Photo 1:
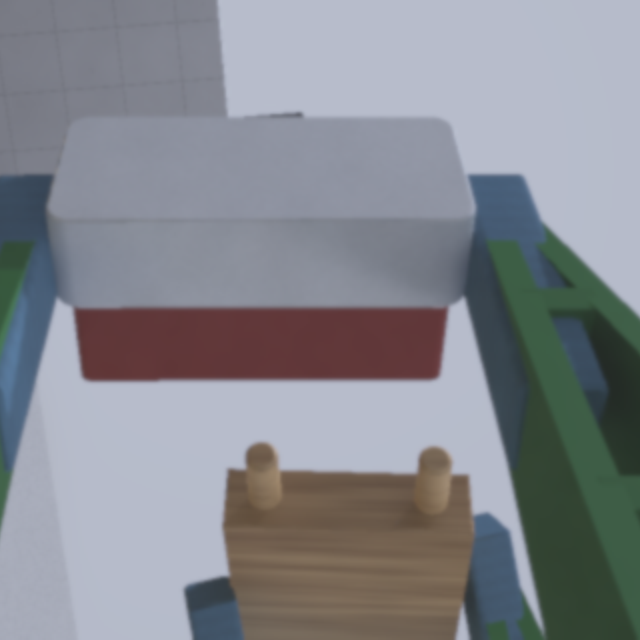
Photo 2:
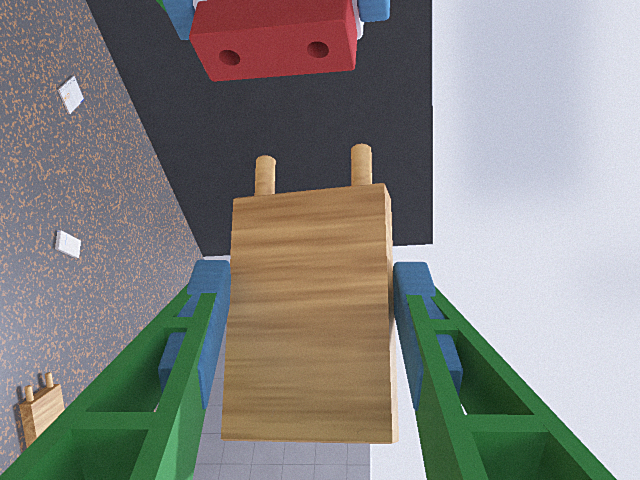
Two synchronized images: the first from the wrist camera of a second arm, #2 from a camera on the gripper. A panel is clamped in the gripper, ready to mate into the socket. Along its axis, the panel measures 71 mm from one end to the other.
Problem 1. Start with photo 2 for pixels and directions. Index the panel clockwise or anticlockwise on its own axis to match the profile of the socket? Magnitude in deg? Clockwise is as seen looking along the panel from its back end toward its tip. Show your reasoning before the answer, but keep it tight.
Across its tip, its midline runs from [257, 159] to [370, 146]
Matched to the socket, that would run from [255, 158] to [371, 147]
So it's rolled about 4° anticlockwise
Answer: Clockwise, 4°

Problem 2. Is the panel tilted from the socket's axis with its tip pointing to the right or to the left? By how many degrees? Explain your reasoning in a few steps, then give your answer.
Tip at [312, 153]
50 mm back along its center line: [310, 346]
If it were straight, that would be at [292, 338]
The difference has a component of 21.3 px to the right
At about 4.36 px/mm, that's 21.3 / 4.36 = 4.9 mm
Its back end leans asin(4.9 / 50) = 6° that way, so its tip points to the left
Answer: Left, 6°

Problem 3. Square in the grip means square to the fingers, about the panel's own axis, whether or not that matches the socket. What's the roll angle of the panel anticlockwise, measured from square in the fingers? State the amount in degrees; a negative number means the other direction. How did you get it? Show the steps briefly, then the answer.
Across its tip, its midline runs from [257, 159] to [370, 146]
Square in the fingers, that would run from [253, 152] to [371, 153]
So it's rolled about 16° anticlockwise
Answer: +16

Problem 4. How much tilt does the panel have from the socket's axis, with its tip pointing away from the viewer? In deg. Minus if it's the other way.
-8

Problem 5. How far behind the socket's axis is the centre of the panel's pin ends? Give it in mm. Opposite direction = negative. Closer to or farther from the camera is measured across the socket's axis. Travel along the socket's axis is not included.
+1.3
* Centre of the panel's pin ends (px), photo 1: [348, 456]
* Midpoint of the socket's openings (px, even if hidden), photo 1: [261, 331]
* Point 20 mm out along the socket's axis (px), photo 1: [261, 438]
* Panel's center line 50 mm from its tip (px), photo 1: [346, 605]
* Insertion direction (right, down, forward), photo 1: [0.00, -0.82, -0.57]
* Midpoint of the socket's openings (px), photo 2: [272, 53]
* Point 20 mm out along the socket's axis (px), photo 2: [263, 110]
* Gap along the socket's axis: 30.5 mm
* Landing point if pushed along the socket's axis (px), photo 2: [321, 65]
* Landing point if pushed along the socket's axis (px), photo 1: [357, 301]

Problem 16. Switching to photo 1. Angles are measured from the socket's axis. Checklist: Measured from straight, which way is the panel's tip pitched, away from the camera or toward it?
The tip is pitched 10° toward the camera.

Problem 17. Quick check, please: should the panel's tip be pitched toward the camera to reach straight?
No
